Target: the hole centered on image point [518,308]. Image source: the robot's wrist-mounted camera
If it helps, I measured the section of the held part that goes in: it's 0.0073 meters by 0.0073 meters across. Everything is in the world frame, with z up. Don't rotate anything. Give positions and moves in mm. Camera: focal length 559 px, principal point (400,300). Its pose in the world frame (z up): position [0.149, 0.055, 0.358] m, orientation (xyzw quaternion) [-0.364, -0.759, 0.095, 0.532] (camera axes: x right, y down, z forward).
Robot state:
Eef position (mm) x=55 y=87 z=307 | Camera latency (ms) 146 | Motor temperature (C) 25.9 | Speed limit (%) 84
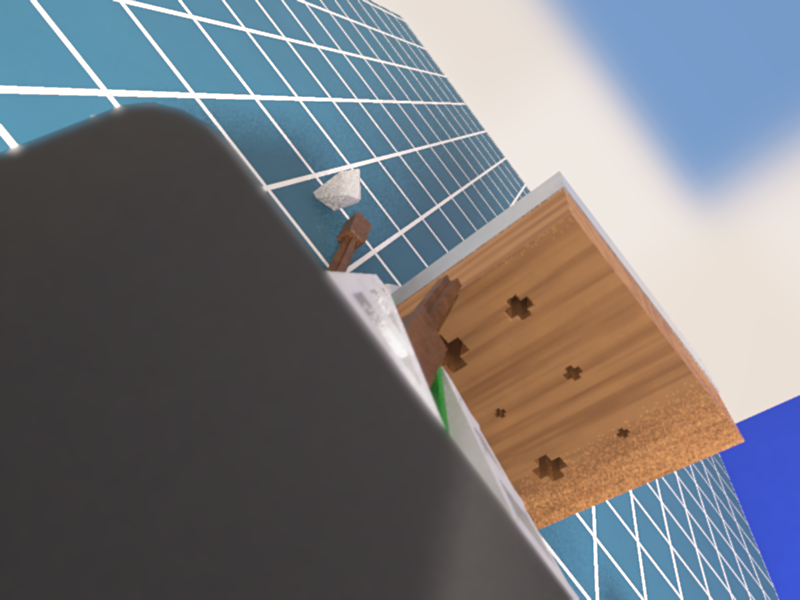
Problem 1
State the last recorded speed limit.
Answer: 84%

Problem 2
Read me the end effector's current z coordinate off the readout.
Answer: 307

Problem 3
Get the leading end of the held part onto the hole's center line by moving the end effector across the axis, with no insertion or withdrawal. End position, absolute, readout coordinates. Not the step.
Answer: x=55 y=106 z=318
